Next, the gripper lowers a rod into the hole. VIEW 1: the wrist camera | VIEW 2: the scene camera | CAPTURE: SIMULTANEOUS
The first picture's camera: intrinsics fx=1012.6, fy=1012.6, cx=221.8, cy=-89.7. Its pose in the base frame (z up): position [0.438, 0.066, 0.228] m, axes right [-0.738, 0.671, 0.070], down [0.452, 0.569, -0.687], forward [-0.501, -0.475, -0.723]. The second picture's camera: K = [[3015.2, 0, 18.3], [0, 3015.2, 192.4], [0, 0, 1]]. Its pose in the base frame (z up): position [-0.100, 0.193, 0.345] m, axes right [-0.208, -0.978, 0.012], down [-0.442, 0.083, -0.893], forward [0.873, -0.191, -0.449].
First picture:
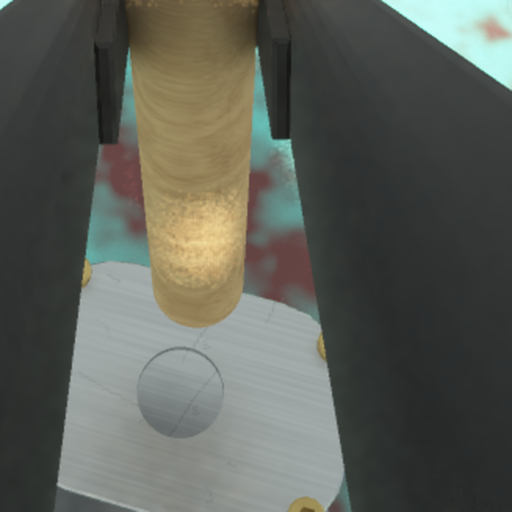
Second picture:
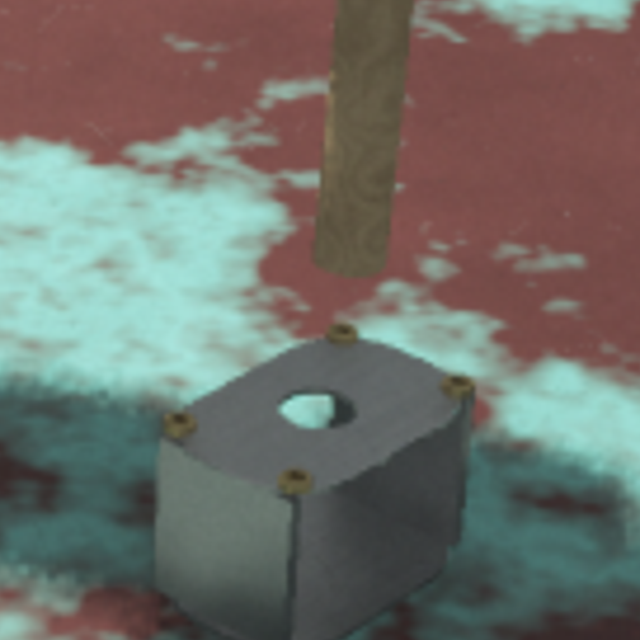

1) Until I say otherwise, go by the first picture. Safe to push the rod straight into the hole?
No. Tilt the rod's back end 4° right, pivoting on its leading end. Move the rod 0.7 mm left and 5.0 mm to the near side. Then slide it straight in.
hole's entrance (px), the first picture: (180, 391)
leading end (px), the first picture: (197, 282)
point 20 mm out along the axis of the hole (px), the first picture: (185, 349)
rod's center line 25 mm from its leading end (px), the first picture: (196, 205)
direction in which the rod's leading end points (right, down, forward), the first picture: [-0.01, 0.69, 0.72]
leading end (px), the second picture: (349, 261)
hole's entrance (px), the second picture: (318, 408)
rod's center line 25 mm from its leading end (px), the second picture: (361, 141)
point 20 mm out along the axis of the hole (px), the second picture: (324, 320)
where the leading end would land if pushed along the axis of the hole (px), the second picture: (338, 417)
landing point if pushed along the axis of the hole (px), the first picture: (187, 363)
